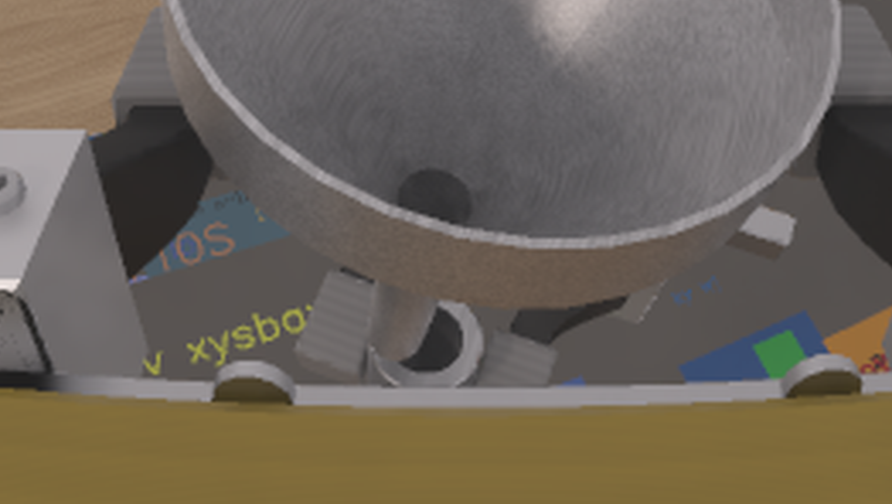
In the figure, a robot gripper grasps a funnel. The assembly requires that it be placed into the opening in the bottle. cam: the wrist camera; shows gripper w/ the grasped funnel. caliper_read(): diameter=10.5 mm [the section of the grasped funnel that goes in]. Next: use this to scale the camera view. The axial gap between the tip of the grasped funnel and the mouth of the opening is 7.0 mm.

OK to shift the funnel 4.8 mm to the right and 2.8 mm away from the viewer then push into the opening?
Not yet. Swing the funnel's back end 5 degrees to the left, pivoting on its tip. Then make that move, and guide it straight in.
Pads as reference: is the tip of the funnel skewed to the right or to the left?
left
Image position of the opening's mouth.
(425, 338)
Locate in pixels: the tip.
(394, 334)
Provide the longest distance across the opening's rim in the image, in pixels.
76
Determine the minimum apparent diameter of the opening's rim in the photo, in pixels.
69
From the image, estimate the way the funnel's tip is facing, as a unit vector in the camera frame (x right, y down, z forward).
[-0.17, 0.57, 0.80]
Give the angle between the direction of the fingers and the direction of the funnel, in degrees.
71
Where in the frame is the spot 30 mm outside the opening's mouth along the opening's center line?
(436, 250)
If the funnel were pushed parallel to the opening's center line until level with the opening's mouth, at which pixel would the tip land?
(393, 352)
